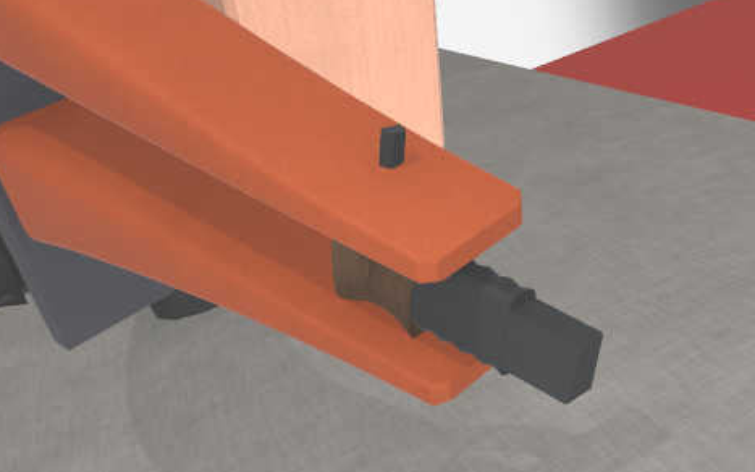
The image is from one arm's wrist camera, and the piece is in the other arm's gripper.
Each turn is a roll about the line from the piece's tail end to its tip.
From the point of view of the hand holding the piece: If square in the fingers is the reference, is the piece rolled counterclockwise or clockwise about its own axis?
counterclockwise
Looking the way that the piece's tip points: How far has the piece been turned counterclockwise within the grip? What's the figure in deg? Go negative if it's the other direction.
13
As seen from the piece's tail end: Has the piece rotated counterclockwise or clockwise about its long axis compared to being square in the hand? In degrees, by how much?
counterclockwise, 13°
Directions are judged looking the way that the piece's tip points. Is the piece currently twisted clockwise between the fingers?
no
